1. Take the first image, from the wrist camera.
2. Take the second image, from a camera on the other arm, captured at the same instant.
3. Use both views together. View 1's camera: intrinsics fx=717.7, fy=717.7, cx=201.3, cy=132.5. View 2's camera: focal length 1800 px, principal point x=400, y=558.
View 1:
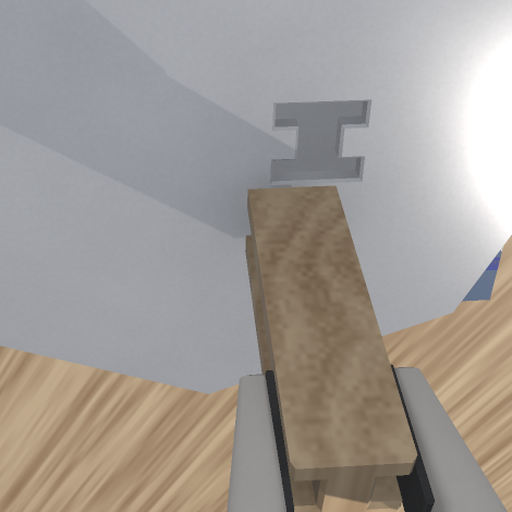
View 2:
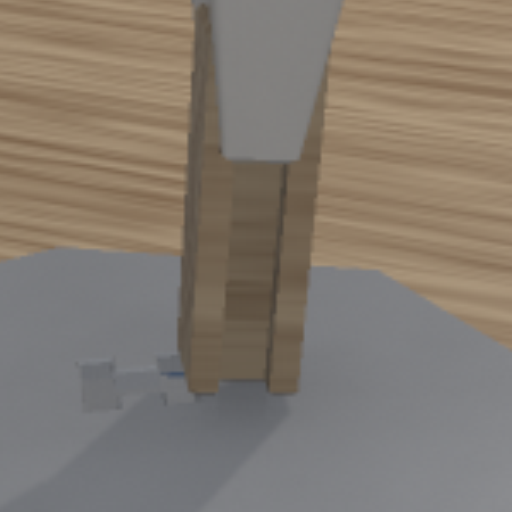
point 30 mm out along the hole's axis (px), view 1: x=356, y=243
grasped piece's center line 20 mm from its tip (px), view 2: x=245, y=252
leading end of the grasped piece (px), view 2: x=236, y=371
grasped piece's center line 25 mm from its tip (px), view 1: x=310, y=319
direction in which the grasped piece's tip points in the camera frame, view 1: [-0.05, -0.60, 0.80]
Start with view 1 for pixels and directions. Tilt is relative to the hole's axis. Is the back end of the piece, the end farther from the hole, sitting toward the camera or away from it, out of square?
Away from it
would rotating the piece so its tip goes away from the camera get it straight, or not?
yes
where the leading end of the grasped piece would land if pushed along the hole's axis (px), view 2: x=237, y=386
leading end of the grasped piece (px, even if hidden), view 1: x=288, y=216
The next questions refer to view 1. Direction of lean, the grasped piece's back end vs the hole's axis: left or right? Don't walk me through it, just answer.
left
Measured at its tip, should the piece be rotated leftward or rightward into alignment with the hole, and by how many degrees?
Leftward, 2°
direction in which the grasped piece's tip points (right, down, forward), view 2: [-0.12, 0.85, 0.52]
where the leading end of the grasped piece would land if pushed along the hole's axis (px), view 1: x=286, y=208
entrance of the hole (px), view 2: x=138, y=380
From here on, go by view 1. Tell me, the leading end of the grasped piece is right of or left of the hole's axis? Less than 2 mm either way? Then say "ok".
left
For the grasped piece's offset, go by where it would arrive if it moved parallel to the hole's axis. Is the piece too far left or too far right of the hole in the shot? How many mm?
Left, 10 mm
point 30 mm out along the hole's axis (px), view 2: x=121, y=201
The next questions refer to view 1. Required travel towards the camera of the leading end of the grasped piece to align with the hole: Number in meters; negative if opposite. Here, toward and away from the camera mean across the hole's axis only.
0.013
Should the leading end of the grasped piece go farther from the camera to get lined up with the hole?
no
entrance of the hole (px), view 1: x=319, y=143
